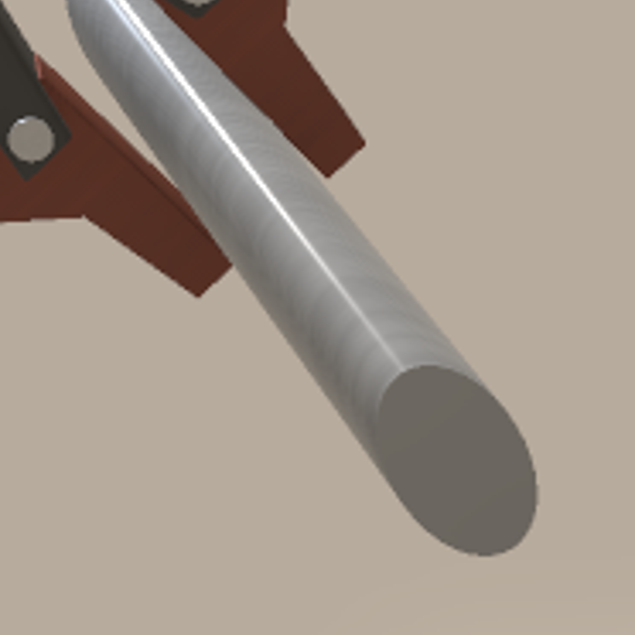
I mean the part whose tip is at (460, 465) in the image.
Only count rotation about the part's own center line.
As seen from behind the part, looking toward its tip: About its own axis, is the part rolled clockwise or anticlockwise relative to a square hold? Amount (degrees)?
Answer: anticlockwise, 11.1 degrees
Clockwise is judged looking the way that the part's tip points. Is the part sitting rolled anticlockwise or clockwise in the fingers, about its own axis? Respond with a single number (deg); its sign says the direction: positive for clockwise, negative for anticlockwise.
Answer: -11.1
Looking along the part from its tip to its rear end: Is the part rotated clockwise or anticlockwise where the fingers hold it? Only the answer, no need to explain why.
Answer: clockwise
